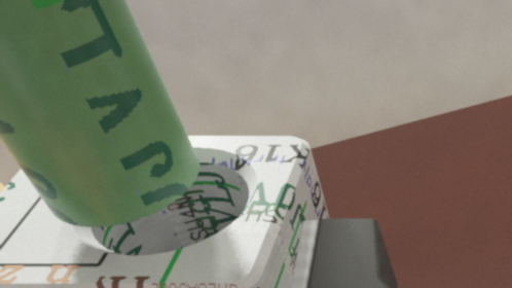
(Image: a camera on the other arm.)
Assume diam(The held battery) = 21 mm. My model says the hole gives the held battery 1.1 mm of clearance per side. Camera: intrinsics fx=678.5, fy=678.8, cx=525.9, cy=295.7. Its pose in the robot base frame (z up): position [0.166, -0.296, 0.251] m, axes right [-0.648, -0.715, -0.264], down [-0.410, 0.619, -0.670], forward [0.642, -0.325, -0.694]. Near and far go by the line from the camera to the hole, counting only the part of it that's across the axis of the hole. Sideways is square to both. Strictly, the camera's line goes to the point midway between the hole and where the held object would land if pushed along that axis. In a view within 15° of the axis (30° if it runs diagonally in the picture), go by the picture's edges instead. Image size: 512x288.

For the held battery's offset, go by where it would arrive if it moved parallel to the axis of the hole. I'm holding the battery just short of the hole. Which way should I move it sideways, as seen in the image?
Right.
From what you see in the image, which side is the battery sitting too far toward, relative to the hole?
The left
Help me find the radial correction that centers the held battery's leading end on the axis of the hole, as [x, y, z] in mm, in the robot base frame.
[-1.2, -4.0, -1.0]
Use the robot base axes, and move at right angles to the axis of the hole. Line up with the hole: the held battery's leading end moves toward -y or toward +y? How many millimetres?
4.0 mm -y
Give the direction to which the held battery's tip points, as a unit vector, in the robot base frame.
[0.17, 0.17, -0.97]
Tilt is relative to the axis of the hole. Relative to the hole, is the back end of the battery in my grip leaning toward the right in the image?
No
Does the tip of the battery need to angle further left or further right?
Further left
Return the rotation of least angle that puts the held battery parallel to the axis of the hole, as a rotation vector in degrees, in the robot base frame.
[2, -1, 0]
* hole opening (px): [167, 196]
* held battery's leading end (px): [126, 182]
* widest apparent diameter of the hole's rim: 165 px
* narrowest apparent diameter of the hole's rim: 85 px
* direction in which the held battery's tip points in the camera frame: [0.03, 0.68, 0.73]
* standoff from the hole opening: 4.0 mm
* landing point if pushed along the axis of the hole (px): [138, 203]
